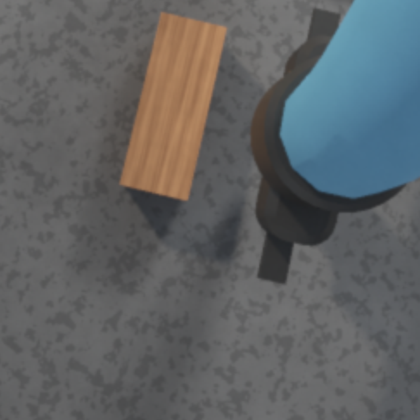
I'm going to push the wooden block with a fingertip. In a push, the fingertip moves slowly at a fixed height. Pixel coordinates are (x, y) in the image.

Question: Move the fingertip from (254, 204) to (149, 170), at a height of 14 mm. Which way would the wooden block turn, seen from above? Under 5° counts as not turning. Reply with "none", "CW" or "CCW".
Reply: CW
